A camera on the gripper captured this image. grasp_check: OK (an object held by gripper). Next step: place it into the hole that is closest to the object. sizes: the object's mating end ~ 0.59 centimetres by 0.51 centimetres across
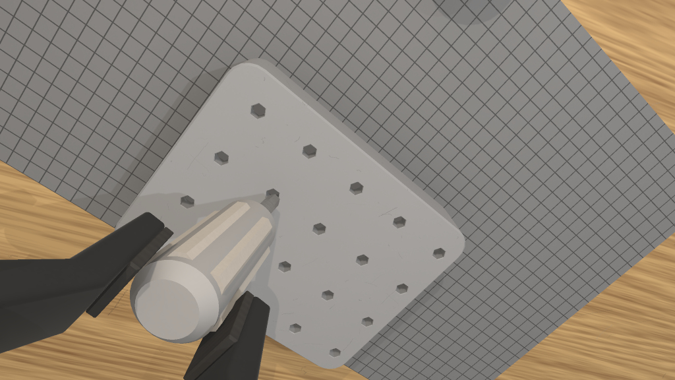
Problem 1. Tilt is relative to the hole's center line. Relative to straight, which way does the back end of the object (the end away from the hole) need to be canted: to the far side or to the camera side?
Far side

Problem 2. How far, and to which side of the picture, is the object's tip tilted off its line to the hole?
10° to the right

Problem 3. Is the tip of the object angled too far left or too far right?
Too far right

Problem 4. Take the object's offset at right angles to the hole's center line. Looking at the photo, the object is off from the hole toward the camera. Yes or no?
Yes

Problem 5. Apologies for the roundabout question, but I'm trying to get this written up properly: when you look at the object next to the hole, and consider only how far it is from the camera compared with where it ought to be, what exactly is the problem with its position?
It's too close to the camera

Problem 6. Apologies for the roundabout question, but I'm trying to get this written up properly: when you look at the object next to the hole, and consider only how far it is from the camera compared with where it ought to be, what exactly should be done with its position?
Move it farther from the camera

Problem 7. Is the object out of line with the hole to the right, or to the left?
right
